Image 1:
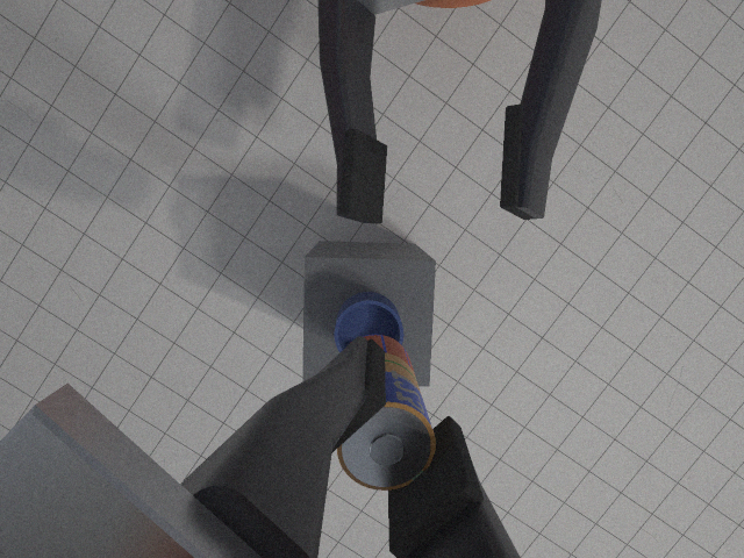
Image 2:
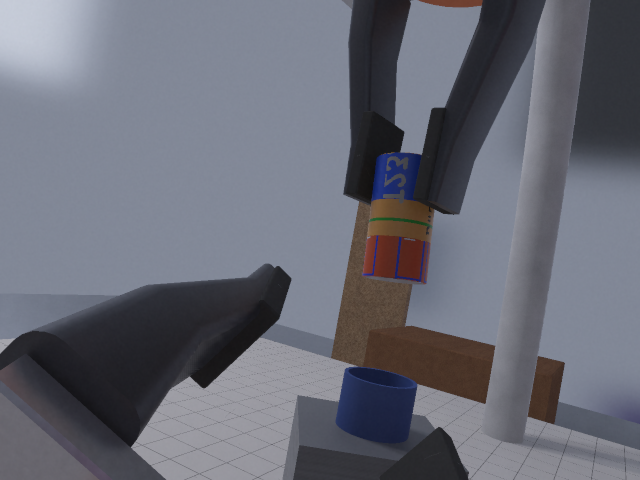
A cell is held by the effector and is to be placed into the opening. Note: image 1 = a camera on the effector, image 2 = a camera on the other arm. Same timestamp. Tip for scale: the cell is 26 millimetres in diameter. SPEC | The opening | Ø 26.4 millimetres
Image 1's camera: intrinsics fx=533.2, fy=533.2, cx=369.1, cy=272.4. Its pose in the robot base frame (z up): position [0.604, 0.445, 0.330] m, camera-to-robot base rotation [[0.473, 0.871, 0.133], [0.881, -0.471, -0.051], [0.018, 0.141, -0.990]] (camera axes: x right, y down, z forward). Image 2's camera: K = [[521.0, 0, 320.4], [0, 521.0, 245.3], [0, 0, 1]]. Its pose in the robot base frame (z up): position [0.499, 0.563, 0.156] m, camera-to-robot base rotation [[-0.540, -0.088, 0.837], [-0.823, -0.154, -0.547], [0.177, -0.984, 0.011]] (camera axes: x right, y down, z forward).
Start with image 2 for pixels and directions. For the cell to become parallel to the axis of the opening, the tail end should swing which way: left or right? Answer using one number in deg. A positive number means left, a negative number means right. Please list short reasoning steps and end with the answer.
Tip at (394, 280)
50 mm back along its center line: (407, 161)
If it were straight, that would be at (415, 159)
The difference has a component of 7.6 px left
At about 2.46 px/mm, that's 7.6 / 2.46 = 3.1 mm
Its tail end leans asin(3.1 / 50) = 4° that way, so its tip points right
Answer: -4
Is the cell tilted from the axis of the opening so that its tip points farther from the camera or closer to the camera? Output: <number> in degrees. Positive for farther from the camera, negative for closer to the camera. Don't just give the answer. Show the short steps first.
If it were straight, the cell would be seen about 88° from end-on
It's seen about 93° from end-on
Its tail end leans 93 - 88 = 5° farther from the camera, so its tip points closer to the camera
Answer: -5
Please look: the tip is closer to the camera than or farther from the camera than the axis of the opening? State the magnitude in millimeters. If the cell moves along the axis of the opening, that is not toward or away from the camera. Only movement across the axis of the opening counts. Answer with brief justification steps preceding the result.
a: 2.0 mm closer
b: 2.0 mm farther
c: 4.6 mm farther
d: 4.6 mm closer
Image 2: tip at (394, 280), opening at (380, 377)
Image 1: tip at (374, 368), opening at (369, 334)
Let g be the gap along the axis, d the offset away from image 2's camera, and s the offset to the right in image 2
s ≈ -1.5 mm
In image 2 it looks 38.4 mm out along the axis: 0.98 g + 0.21 d = 38.4
In image 1 it looks 12.0 mm out along the axis: 0.25 g + 0.92 d - 0.29 s = 12.0
Solving: g = 38.7 mm, d = 2.0 mm
Answer: b
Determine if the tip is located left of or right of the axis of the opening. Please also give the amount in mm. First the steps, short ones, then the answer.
Tip at (394, 280), opening at (380, 377)
Gap along the axis ≈ 38.9 mm
Pushed straight in, it lands at (377, 375)
Its miss has a component of 3.9 px left
Scale that way ≈ 2.51 px/mm
Offset = 3.9 / 2.51 = 1.6 mm
Answer: left, 1.6 mm
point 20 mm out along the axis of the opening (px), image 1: (369, 347)
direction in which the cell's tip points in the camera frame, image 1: [-0.06, -0.24, 0.97]
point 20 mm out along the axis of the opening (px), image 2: (389, 327)
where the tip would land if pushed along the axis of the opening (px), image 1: (371, 339)
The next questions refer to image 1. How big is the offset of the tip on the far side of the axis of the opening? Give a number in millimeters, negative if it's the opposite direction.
2.1
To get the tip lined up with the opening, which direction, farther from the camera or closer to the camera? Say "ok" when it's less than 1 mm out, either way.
closer
